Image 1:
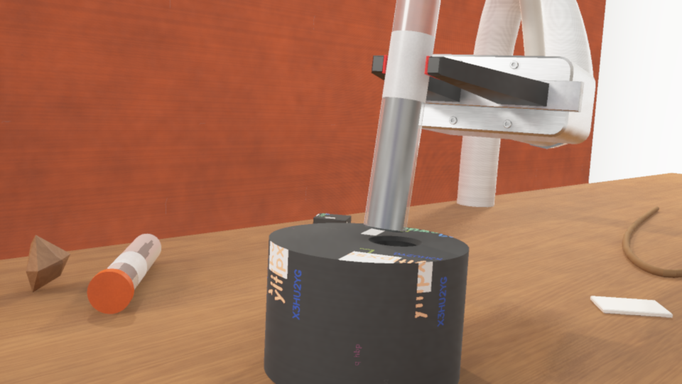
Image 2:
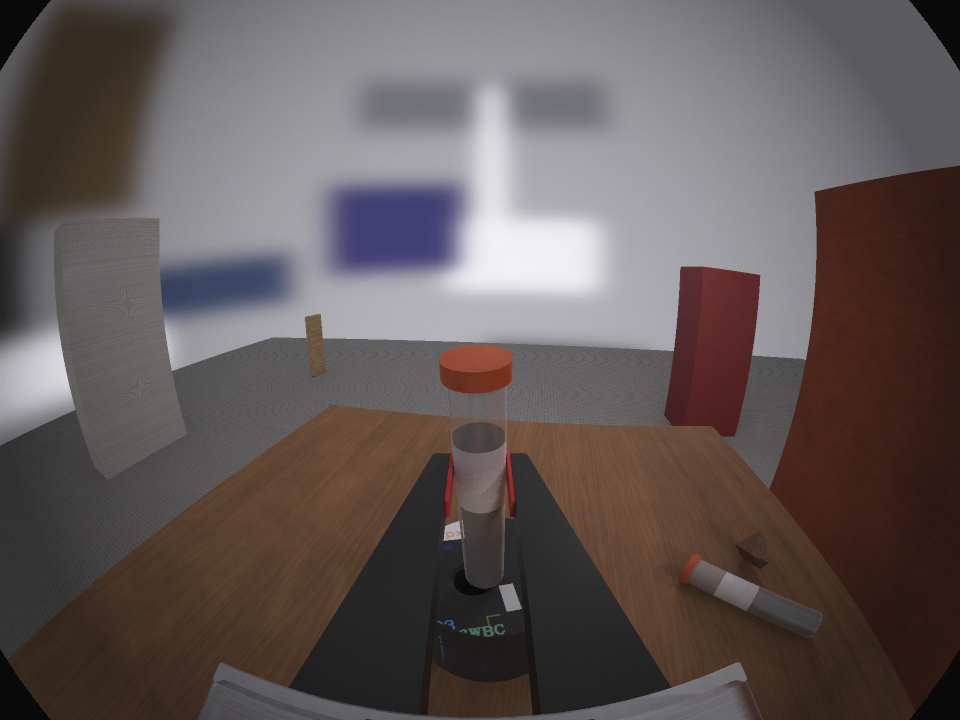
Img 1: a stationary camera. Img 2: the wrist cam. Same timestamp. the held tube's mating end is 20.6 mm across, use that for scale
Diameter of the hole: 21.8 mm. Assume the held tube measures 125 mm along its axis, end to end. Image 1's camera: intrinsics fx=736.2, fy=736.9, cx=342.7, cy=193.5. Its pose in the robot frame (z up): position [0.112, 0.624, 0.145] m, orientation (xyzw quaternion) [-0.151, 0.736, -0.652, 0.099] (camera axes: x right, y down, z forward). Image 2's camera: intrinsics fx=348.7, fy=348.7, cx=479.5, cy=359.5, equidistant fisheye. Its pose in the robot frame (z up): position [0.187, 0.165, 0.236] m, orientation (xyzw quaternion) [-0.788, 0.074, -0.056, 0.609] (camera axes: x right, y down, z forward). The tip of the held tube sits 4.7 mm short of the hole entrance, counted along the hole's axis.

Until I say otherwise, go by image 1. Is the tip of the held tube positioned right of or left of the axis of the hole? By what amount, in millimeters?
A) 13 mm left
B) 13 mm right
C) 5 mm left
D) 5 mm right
C
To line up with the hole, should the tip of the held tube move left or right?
right
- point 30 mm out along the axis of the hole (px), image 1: [399, 178]
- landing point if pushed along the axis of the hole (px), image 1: [384, 239]
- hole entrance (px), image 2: [473, 578]
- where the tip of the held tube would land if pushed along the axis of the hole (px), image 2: [484, 579]
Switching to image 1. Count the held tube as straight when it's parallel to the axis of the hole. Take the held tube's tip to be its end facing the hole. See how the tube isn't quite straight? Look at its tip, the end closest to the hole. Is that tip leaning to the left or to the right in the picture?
Left
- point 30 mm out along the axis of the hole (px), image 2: [472, 541]
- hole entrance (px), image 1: [395, 241]
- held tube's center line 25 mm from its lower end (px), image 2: [483, 547]
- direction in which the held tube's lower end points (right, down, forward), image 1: [-0.14, 0.99, 0.03]
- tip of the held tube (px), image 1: [384, 229]
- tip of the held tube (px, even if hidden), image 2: [484, 573]
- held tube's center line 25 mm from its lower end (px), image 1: [392, 177]
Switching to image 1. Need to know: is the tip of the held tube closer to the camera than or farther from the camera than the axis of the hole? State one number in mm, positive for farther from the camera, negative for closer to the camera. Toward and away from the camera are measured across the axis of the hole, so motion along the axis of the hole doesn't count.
3
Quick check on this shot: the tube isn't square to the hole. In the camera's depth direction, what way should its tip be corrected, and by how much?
Away from the camera, 6°
